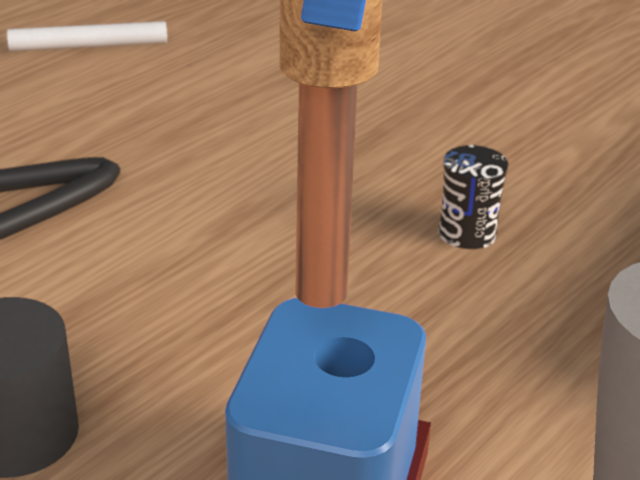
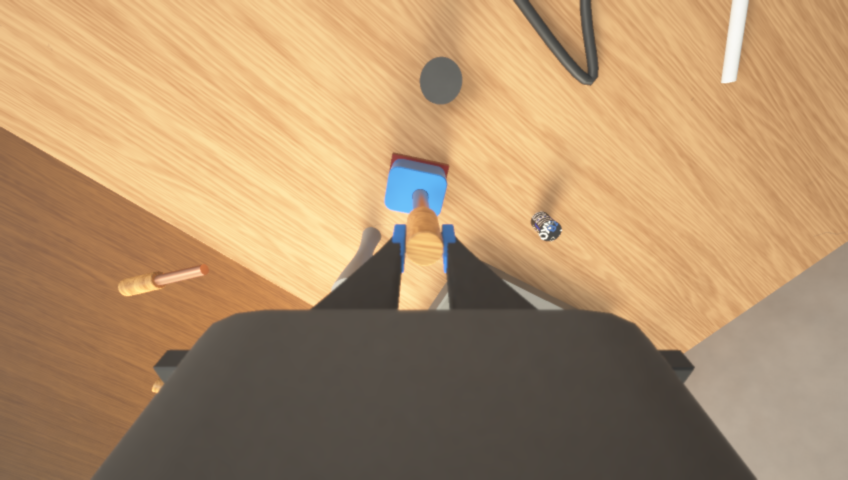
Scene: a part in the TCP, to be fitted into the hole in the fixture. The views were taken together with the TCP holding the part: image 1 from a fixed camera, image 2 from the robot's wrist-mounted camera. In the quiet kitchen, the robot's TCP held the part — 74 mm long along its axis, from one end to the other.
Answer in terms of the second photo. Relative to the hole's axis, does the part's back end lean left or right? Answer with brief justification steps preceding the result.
Leading end at (420,196)
50 mm back along its center line: (422,227)
If it were straight, that would be at (418,227)
The difference has a component of 4.1 px right
At about 2.16 px/mm, that's 4.1 / 2.16 = 1.9 mm
Its back end leans asin(1.9 / 50) = 2° that way, so its leading end points left
Final answer: right
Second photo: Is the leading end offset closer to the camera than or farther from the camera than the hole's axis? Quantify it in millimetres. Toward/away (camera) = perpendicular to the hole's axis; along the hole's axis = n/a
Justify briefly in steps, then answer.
The second photo: leading end at (420,196), hole at (420,197)
The first photo: leading end at (321,292), hole at (344,356)
Let g be the gap along the axis, d the offset away from the second photo's camera, and s the offset to the right in the second photo
s ≈ -0.2 mm
In the second photo it looks -0.3 mm out along the axis: 0.28 g + 0.96 d = -0.3
In the first photo it looks 11.0 mm out along the axis: 0.75 g - 0.03 d + 0.66 s = 11.0
Solving: g = 14.7 mm, d = -4.6 mm
Final answer: 4.6 mm closer
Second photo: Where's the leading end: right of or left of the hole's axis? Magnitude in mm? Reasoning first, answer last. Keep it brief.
Leading end at (420,196), hole at (420,197)
Gap along the axis ≈ 14.5 mm
Pushed straight in, it lands at (420,190)
Its miss has a component of 0.3 px left
Scale that way ≈ 1.53 px/mm
Offset = 0.3 / 1.53 = 0.2 mm
Final answer: 0.2 mm left
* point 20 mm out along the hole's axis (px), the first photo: (348,268)
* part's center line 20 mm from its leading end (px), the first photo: (324,193)
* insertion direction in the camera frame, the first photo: [-0.02, 0.82, 0.57]
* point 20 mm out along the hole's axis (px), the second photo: (420,206)
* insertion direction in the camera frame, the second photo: [0.00, -0.41, 0.91]
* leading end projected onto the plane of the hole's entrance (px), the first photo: (319,355)
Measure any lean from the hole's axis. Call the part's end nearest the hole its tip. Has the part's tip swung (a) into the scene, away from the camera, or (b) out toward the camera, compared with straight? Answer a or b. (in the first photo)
b
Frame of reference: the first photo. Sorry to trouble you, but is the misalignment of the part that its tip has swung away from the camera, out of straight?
No
